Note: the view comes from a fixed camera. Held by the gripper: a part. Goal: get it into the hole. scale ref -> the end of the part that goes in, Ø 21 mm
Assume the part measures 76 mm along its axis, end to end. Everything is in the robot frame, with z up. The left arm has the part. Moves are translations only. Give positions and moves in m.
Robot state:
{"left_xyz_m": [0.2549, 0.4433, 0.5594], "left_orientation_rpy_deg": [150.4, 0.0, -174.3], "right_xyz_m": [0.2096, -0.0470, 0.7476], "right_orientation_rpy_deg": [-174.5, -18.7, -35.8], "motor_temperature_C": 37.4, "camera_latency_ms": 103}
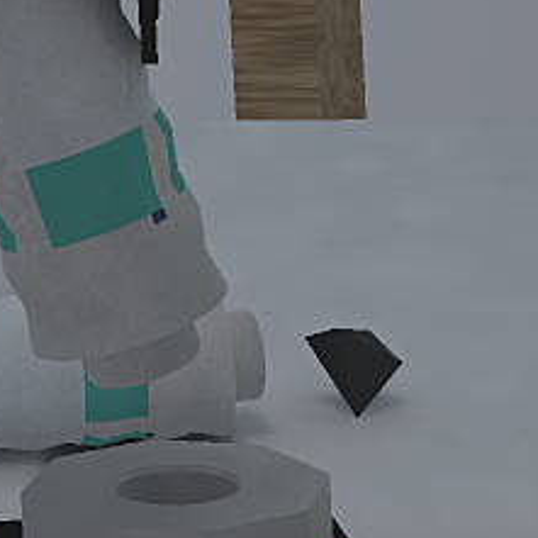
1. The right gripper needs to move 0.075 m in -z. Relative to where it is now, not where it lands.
[0.0000, 0.0000, -0.0750]
